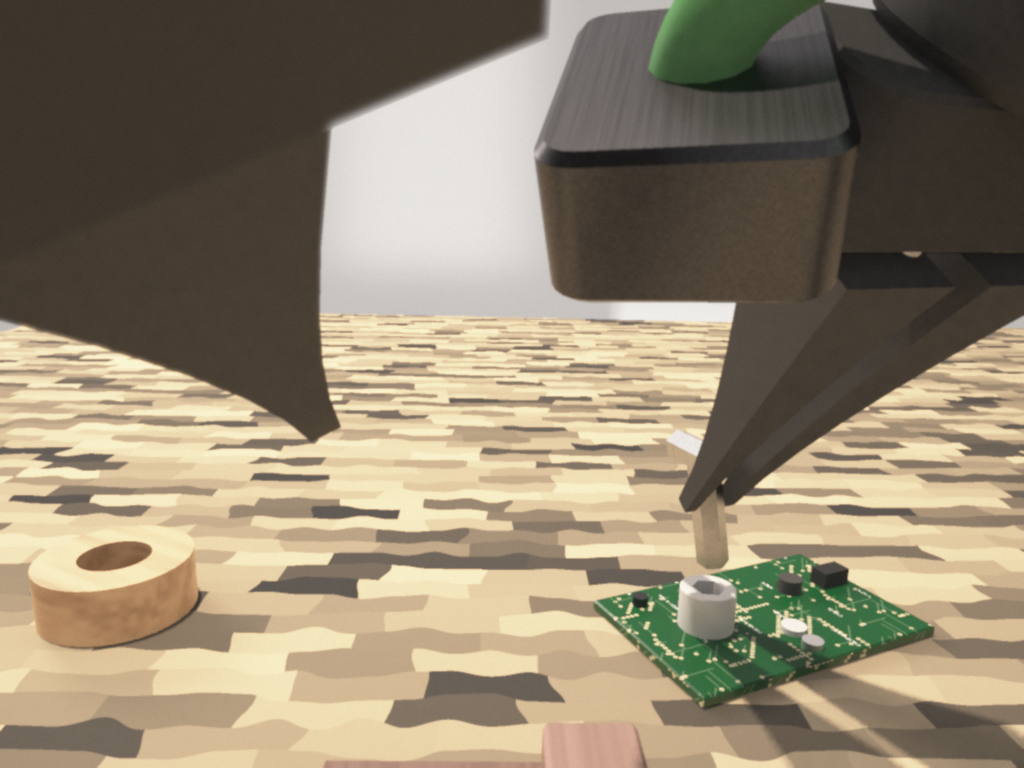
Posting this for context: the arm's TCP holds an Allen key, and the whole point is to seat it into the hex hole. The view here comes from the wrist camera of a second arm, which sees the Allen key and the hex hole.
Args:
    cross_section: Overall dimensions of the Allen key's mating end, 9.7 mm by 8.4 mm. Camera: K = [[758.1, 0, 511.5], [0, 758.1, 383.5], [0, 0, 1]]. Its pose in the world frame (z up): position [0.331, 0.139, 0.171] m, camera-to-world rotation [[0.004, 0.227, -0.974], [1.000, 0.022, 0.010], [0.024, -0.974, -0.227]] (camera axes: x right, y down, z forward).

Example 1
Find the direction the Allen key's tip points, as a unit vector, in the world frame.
[-0.07, 0.18, -0.98]
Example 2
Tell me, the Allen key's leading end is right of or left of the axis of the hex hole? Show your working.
Tip at (712, 562), hex hole at (708, 587)
Gap along the axis ≈ 8.4 mm
Pushed straight in, it lands at (710, 587)
Its miss has a component of 2.1 px right
Scale that way ≈ 3.39 px/mm
Offset = 2.1 / 3.39 = 0.6 mm
Answer: right
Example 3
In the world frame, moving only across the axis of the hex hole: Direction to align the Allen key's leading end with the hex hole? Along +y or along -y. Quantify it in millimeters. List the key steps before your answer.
Move right ≈ -0.6 mm, along [0.29, 0.96, 0.00]
Move farther from the camera ≈ 0.1 mm, along [-0.96, 0.29, 0.00]
y: -0.6 × 0.96 + 0.1 × 0.29 = -0.5 mm
Answer: -y, 0.5 mm
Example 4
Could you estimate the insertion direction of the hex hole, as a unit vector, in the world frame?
[0.00, 0.00, -1.00]
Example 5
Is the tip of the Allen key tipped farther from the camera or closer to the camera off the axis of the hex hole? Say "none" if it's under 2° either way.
farther
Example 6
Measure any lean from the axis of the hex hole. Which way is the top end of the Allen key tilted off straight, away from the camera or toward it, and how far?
Toward the camera, 7 degrees
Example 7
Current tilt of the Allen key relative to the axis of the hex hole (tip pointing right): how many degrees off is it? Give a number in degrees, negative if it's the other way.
+9
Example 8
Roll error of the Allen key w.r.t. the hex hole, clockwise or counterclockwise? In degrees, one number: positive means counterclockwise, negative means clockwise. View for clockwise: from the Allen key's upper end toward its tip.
-3
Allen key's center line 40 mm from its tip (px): (701, 442)
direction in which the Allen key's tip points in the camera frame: [0.16, 0.94, 0.30]
